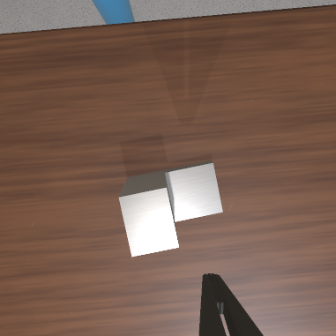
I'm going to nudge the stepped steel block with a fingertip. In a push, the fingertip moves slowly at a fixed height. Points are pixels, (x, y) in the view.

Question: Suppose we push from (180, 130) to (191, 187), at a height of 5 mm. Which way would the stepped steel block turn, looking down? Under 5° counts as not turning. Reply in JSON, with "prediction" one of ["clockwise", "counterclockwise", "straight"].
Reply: {"prediction": "clockwise"}
